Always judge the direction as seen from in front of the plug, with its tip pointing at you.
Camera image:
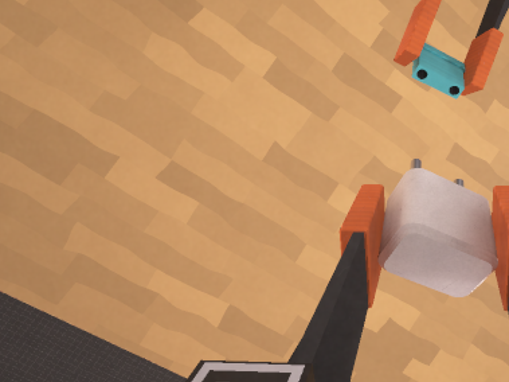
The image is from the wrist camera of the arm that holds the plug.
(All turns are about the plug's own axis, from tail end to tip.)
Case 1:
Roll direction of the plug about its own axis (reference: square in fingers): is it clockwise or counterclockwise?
counterclockwise
